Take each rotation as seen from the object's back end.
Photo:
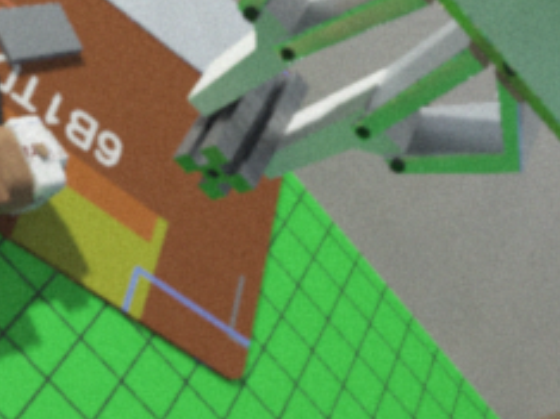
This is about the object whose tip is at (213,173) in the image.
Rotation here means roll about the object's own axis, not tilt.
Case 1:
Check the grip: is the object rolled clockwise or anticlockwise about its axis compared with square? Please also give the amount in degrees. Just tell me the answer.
8.8° anticlockwise

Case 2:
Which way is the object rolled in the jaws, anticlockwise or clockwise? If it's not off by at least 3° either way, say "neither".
anticlockwise
